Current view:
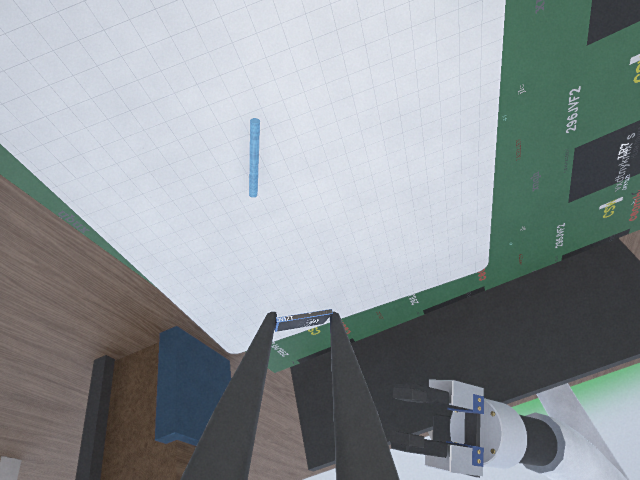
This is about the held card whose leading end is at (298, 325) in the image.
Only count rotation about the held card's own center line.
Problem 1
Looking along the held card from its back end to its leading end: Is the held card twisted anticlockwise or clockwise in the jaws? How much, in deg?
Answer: Anticlockwise, 10 degrees
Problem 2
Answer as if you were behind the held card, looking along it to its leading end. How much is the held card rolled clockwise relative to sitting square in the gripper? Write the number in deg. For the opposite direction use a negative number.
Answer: -10
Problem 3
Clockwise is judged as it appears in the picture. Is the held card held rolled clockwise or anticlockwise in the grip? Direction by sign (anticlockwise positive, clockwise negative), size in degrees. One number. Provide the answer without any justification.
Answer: 10
